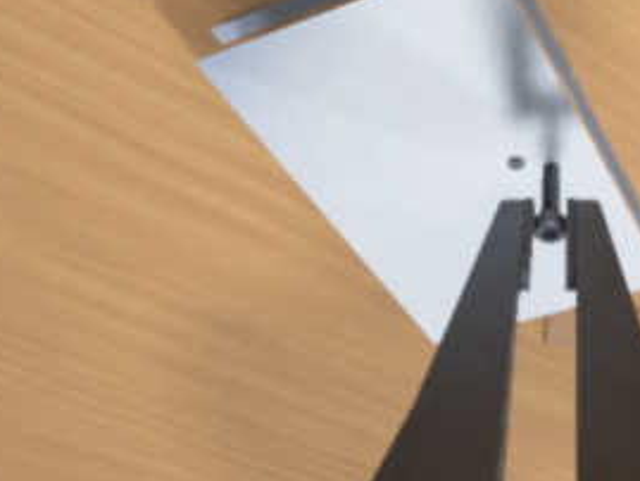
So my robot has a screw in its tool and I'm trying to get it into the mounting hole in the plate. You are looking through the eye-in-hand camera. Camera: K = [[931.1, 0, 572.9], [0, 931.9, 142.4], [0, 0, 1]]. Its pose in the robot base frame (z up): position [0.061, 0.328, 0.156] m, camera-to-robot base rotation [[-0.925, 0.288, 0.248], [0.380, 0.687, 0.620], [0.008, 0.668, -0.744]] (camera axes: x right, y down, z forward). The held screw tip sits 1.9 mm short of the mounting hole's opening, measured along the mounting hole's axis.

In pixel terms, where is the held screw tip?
[551, 167]

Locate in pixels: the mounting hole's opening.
[516, 163]

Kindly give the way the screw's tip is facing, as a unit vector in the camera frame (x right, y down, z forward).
[0.00, -0.66, 0.75]

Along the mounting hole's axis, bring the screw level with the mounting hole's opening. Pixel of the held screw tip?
[551, 161]

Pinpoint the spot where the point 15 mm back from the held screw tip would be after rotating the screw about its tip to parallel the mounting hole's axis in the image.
[550, 220]

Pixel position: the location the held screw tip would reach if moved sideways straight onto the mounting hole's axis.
[515, 169]

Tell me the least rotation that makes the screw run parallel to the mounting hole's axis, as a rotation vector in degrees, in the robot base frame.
[-1, 0, 0]

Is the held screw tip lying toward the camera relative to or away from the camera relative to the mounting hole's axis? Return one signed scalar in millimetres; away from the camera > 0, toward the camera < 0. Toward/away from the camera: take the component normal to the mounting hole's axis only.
-1

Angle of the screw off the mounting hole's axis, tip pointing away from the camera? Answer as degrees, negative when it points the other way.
+0.5

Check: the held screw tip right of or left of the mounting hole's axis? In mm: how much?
Right, 7 mm

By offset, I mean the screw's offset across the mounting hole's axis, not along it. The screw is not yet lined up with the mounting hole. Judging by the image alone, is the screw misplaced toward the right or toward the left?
Toward the right

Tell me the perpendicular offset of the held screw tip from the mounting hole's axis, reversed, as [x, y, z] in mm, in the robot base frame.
[7.1, -2.4, 0.0]

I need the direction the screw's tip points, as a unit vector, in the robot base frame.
[0.00, 0.01, -1.00]

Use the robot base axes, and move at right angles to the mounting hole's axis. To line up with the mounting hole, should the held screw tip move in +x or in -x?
+x

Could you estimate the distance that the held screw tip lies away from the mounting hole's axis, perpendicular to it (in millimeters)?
7 mm
